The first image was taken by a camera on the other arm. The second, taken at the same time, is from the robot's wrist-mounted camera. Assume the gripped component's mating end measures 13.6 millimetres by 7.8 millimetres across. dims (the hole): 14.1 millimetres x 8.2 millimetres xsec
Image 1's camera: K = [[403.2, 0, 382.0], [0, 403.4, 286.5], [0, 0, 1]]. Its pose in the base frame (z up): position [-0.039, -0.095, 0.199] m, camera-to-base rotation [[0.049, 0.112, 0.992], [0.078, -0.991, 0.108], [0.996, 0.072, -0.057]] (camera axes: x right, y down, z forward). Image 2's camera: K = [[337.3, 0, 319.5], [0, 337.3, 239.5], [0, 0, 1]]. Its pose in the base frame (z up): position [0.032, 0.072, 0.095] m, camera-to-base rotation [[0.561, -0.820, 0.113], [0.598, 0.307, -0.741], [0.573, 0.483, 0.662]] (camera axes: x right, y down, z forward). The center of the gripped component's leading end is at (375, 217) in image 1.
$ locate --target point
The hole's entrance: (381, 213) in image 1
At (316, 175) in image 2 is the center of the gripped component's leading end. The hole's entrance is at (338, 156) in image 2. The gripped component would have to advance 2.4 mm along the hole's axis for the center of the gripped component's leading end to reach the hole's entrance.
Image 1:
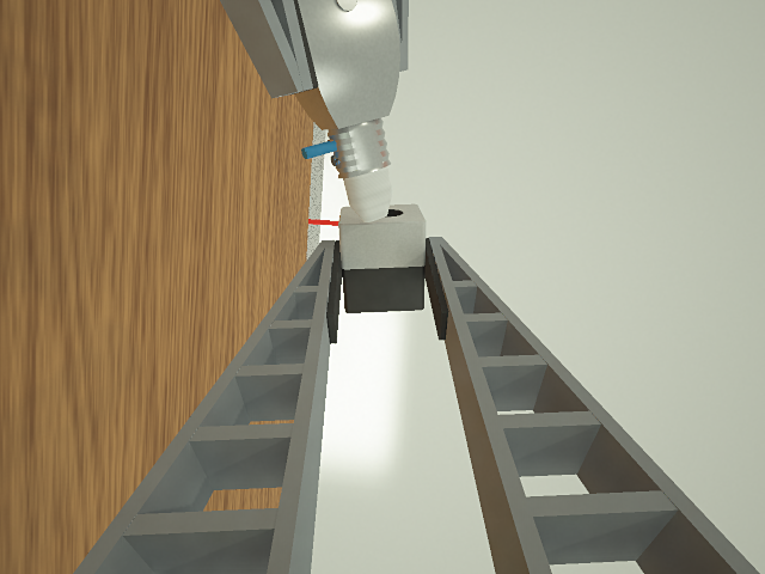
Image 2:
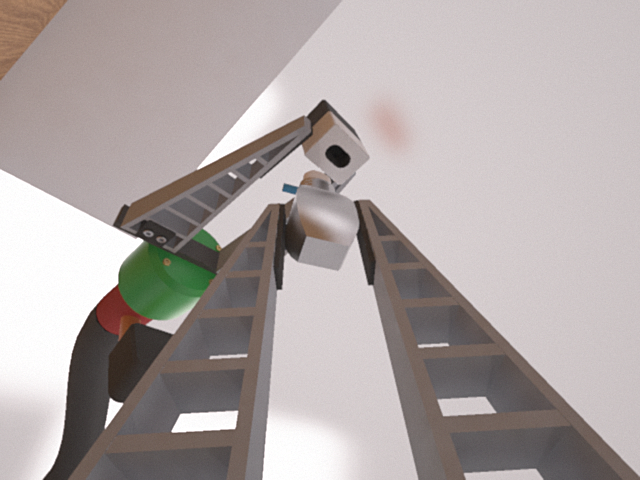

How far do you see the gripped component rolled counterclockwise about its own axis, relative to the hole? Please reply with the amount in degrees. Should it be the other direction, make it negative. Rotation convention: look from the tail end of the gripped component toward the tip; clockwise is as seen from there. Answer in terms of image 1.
27.7
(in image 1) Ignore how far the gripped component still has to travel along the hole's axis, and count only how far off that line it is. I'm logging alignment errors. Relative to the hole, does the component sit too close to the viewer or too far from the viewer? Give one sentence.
It sits too close to the viewer.
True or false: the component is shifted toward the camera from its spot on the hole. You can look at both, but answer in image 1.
True
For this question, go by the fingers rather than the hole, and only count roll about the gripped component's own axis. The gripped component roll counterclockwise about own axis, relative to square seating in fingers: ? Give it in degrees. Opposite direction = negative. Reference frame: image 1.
-19.1
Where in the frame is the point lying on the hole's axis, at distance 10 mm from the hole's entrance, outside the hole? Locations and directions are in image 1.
(380, 182)
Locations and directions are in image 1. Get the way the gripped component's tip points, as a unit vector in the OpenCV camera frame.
[0.20, 0.88, 0.43]
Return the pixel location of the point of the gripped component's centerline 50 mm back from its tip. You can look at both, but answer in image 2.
(321, 231)
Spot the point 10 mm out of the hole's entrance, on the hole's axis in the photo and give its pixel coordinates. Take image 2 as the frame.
(342, 167)
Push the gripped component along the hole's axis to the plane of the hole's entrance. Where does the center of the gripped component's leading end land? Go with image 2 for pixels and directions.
(315, 172)
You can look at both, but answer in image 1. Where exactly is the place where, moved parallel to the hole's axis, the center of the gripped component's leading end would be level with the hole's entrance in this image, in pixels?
(375, 225)
